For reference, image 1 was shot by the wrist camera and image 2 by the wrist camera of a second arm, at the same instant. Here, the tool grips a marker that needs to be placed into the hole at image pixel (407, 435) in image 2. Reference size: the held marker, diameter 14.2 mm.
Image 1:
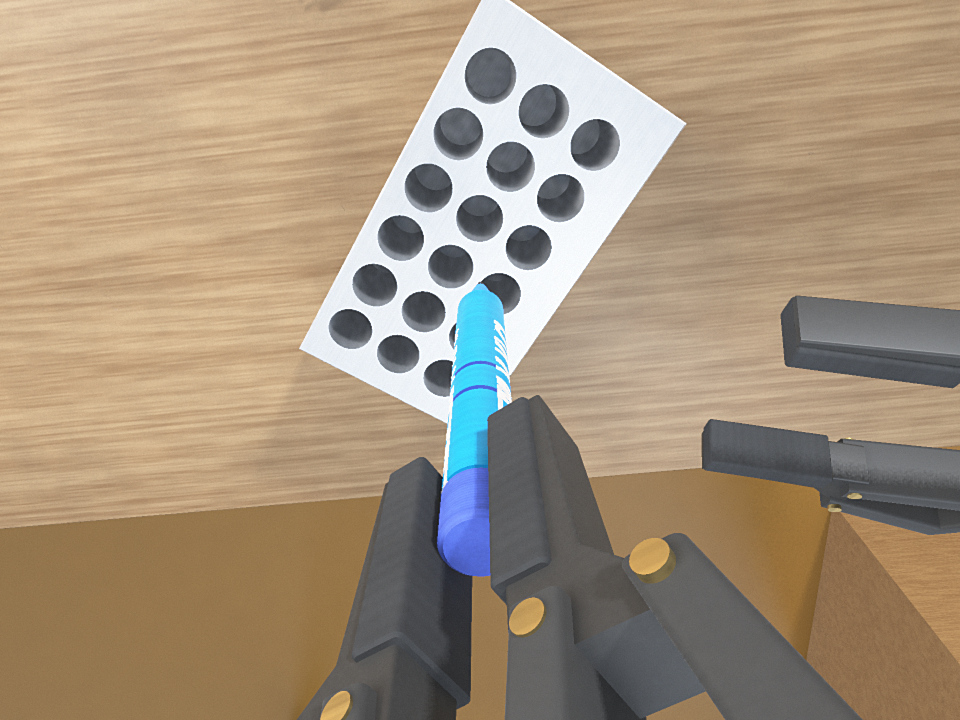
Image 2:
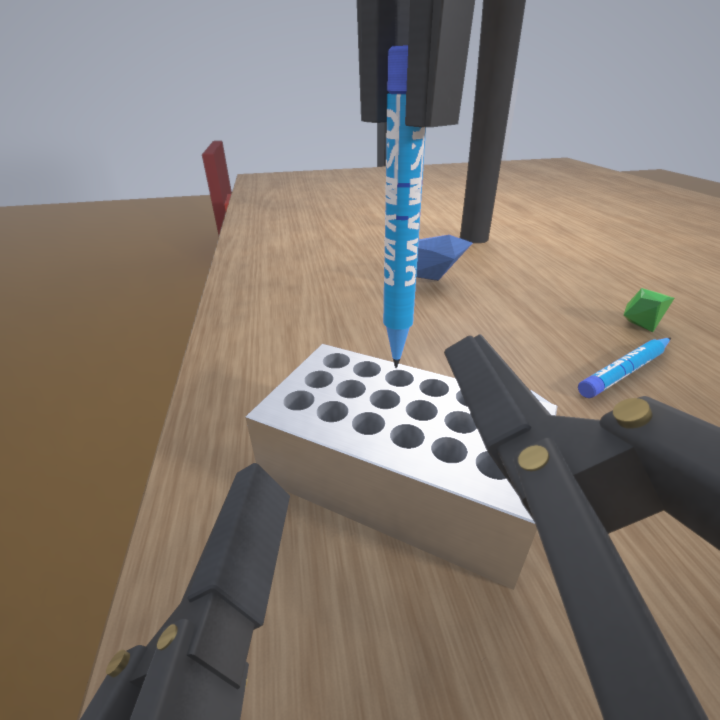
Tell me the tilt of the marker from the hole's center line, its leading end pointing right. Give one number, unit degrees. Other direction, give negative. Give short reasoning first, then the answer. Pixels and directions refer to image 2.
Leading end at [396, 367]
50 mm back along its center line: [400, 275]
If it were straight, that would be at [400, 275]
The difference has a component of 0.0 px left
At about 2.27 px/mm, that's 0.0 / 2.27 = 0.0 mm
Its back end leans asin(0.0 / 50) = 0° that way
So: 0
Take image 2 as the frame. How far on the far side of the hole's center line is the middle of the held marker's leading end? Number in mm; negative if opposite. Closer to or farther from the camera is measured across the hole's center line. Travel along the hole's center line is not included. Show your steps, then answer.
Image 2: leading end at [396, 367], hole at [407, 435]
Image 1: leading end at [480, 283], hole at [528, 248]
Let g be the gap along the axis, d the offset away from image 2's camera, and s the offset to the right in image 2
s ≈ -7.6 mm
In image 2 it looks 33.5 mm out along the axis: 0.71 g + 0.7 d + 0.02 s = 33.5
In image 1 it looks -19.1 mm across the axis (right is positive): -0.89 d + 0.45 s = -19.1
Solving: g = 30.0 mm, d = 17.6 mm
So: 17.6
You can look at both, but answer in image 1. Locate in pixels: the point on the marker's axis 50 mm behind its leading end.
[480, 342]
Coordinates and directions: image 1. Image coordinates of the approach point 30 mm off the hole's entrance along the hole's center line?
[534, 272]
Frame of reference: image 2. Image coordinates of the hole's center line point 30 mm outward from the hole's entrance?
[410, 390]
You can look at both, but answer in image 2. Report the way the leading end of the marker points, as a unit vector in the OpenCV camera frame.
[0.01, 0.82, 0.57]
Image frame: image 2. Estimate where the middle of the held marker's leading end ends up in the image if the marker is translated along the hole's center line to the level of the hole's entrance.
[394, 412]
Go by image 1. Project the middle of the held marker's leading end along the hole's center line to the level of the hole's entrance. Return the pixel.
[480, 258]
